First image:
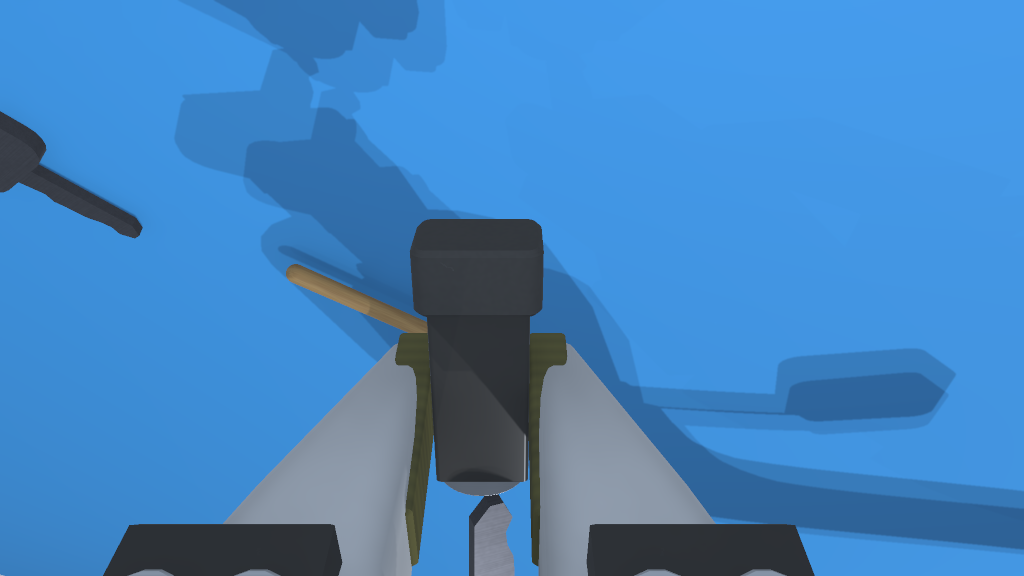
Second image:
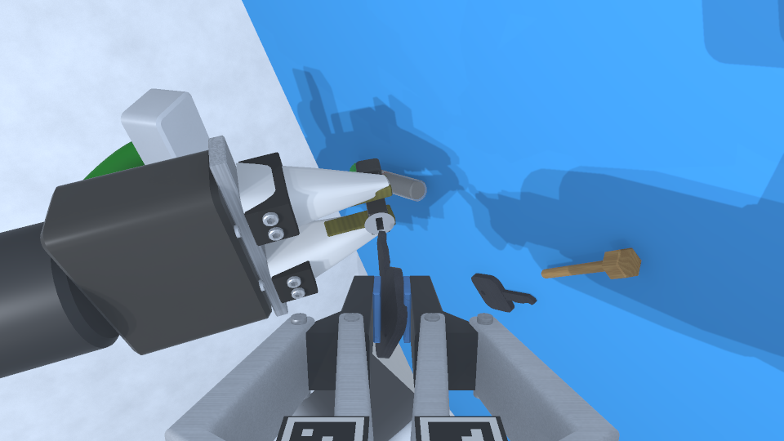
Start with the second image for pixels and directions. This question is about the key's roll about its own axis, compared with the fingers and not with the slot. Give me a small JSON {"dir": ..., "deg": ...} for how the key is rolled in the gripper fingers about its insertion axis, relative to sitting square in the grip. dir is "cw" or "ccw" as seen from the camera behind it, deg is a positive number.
{"dir": "cw", "deg": 17}
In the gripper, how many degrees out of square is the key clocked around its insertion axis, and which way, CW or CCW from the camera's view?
17° CW
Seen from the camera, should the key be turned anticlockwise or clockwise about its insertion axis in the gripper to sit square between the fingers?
Anticlockwise
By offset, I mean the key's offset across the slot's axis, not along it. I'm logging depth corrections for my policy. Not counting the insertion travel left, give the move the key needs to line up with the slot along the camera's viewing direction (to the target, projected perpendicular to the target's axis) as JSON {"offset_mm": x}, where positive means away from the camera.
{"offset_mm": 1.5}
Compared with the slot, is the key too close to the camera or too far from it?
Too close
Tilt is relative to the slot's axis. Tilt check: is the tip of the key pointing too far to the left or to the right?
right
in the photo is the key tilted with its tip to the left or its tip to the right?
right
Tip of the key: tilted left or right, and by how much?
Right by 5°
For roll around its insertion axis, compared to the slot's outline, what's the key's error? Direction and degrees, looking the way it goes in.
Clockwise 22°
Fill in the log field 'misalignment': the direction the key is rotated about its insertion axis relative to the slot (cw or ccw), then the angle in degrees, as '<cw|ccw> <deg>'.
cw 22
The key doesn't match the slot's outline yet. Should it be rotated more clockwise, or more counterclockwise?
It should be rotated more counterclockwise.
